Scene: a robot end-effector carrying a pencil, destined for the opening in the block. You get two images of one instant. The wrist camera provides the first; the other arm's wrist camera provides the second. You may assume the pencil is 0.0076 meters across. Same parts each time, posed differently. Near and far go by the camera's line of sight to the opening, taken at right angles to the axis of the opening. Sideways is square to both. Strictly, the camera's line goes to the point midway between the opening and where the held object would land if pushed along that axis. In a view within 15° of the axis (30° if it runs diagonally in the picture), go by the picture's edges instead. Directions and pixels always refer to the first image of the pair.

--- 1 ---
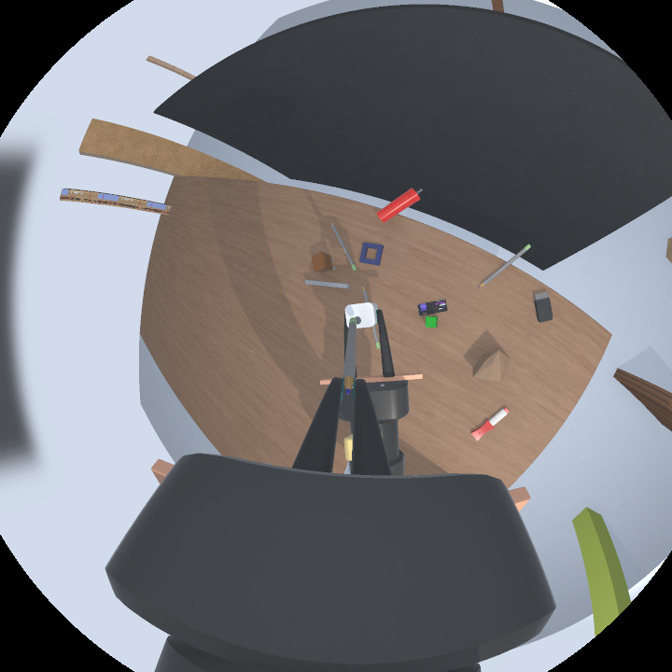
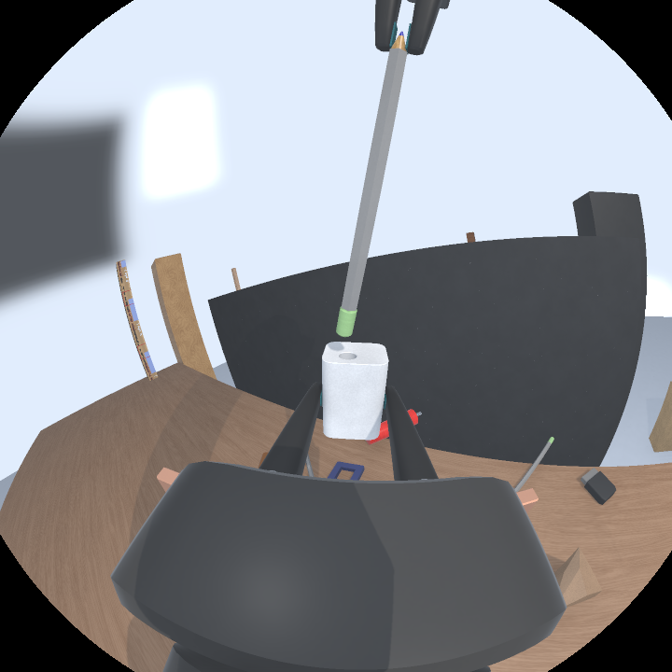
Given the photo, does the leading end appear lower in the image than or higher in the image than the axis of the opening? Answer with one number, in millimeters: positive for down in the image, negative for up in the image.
-0.3

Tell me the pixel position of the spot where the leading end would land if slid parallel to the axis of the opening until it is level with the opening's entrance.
(355, 320)

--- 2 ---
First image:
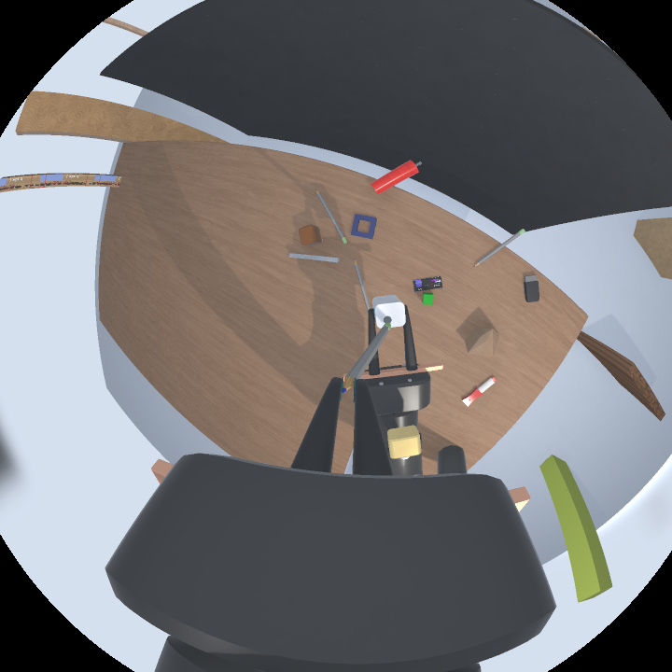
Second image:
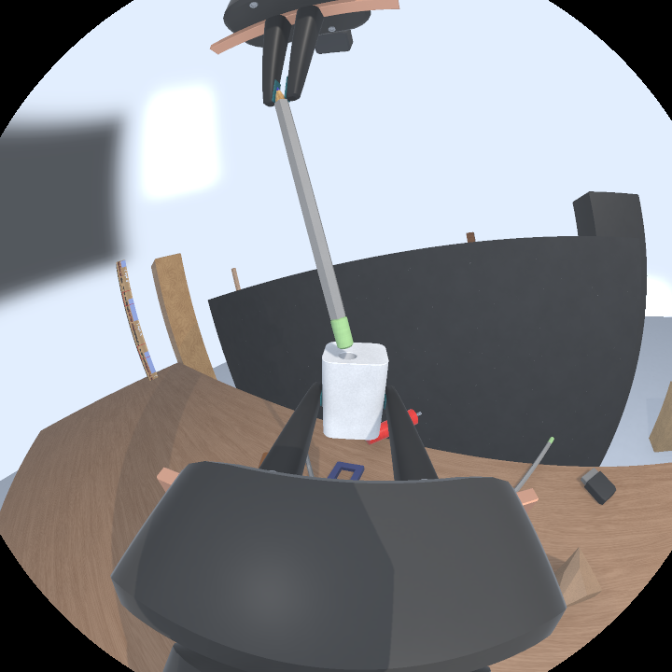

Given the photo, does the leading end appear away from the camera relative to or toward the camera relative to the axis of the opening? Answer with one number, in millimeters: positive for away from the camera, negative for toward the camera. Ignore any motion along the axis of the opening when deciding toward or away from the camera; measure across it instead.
3.7

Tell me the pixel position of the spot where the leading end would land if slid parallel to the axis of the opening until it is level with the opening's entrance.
(387, 323)

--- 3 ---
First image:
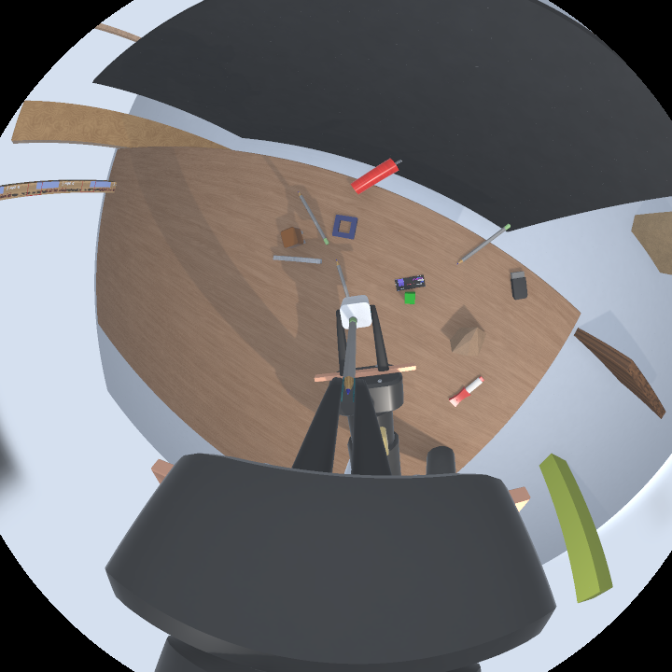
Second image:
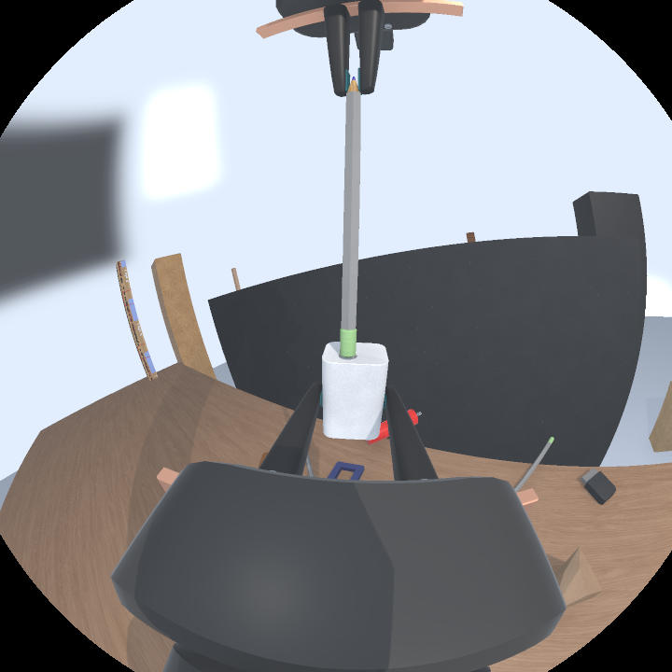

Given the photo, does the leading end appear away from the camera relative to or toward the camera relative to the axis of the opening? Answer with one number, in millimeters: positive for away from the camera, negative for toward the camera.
0.0

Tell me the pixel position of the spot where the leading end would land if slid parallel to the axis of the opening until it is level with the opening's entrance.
(353, 320)

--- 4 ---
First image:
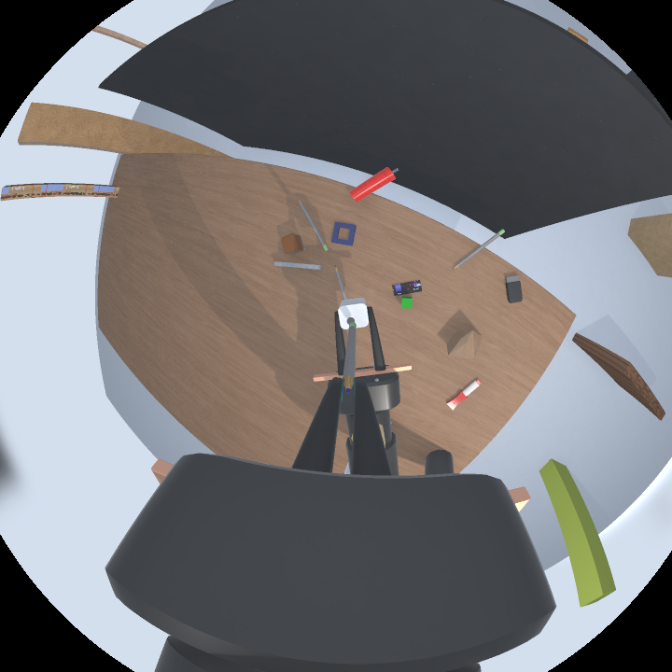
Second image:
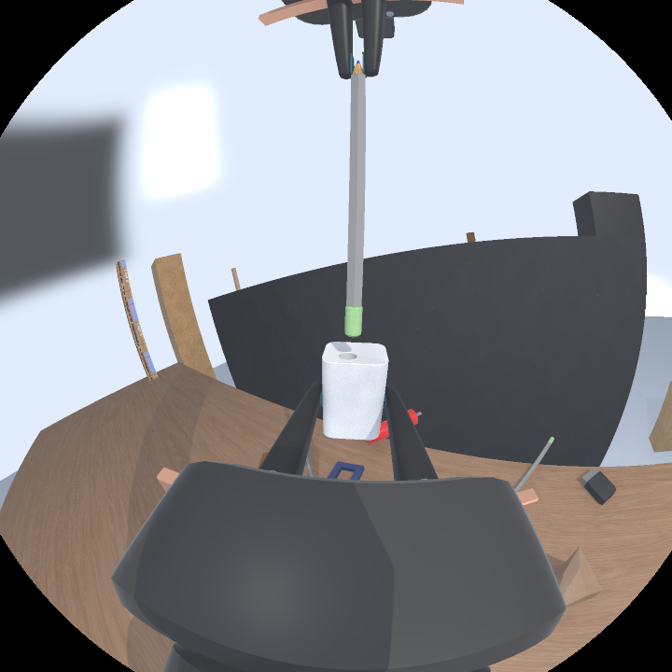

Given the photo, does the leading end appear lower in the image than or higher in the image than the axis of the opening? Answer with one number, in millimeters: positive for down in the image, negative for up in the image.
1.7

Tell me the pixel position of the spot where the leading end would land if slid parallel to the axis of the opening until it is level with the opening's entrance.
(352, 322)

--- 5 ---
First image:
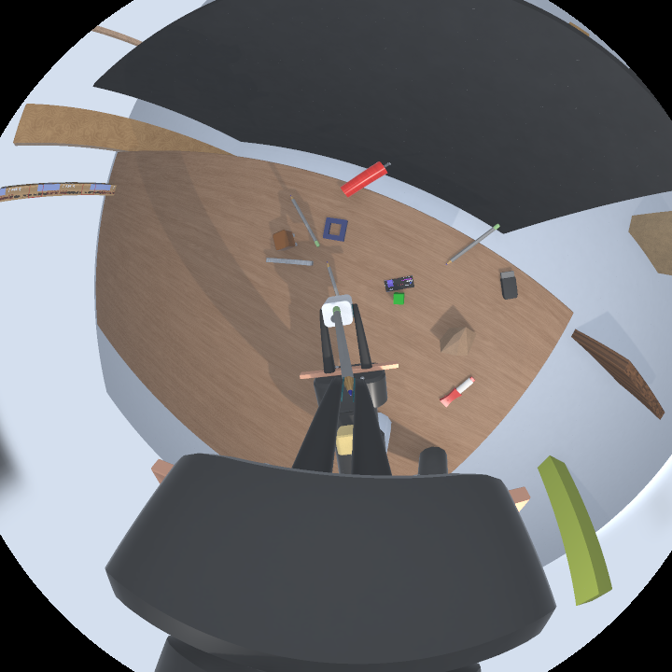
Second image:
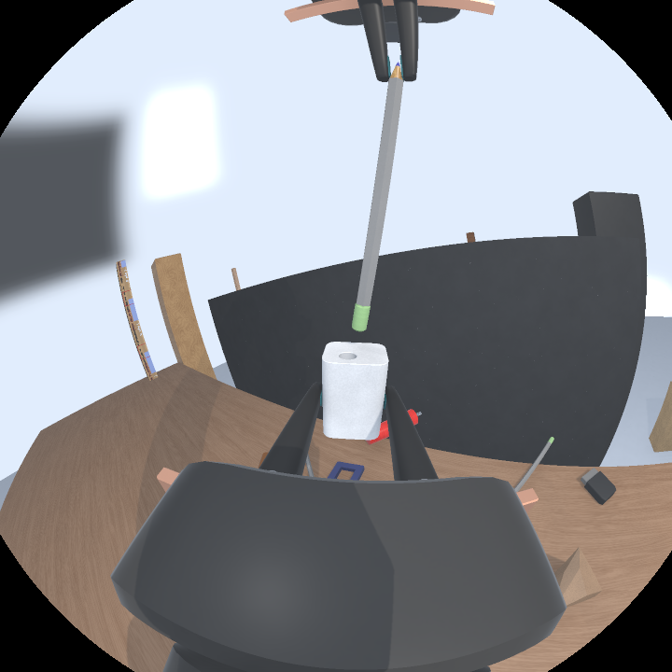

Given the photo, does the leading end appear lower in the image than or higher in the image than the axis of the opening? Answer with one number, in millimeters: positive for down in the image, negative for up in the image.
-12.7

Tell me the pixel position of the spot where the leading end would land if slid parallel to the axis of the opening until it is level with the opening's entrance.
(337, 307)
